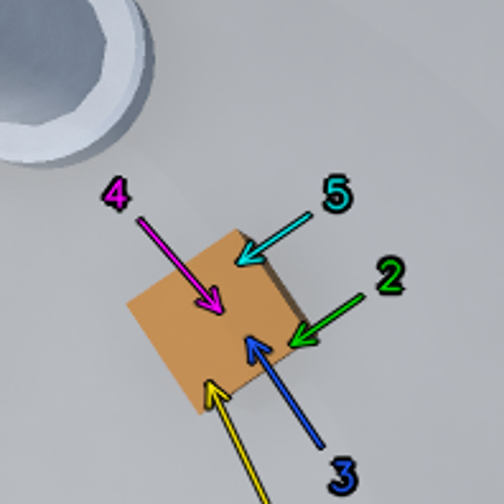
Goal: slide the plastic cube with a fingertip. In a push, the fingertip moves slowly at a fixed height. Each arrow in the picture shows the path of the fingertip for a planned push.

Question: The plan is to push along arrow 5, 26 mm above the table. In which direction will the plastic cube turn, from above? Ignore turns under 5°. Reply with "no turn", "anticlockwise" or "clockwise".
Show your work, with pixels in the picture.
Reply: The push goes from [308, 215] to [239, 262].
In the picture, it goes mostly left.
The center of mass is at [228, 320].
The push's line passes above the center of mass.
Pushing left, above the center of mass, turns it counterclockwise.
Answer: anticlockwise
